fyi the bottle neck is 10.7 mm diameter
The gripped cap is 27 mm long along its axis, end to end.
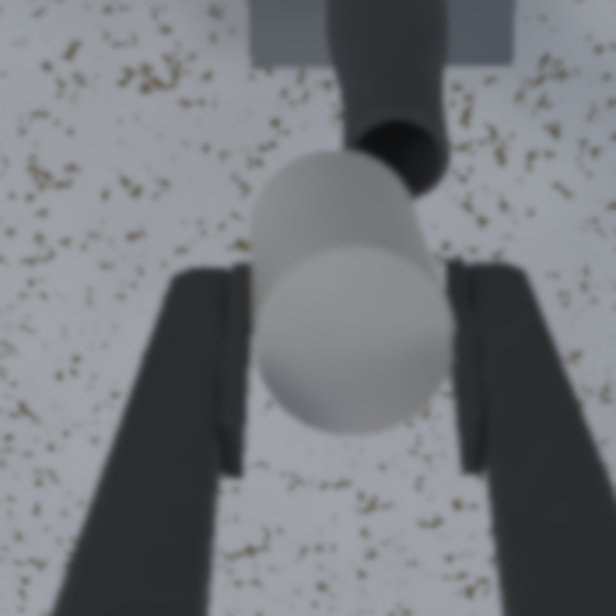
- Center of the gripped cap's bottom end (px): (332, 230)
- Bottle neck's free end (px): (396, 158)
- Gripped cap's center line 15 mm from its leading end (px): (343, 286)
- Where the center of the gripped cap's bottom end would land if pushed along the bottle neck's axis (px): (332, 158)
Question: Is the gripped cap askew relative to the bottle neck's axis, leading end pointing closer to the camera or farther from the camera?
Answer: Farther
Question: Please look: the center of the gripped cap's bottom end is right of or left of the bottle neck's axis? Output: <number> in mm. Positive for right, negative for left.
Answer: -6.2
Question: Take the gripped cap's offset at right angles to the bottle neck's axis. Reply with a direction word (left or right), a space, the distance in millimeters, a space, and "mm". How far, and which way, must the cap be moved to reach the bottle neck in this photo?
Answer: right 6.2 mm
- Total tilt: 15 degrees
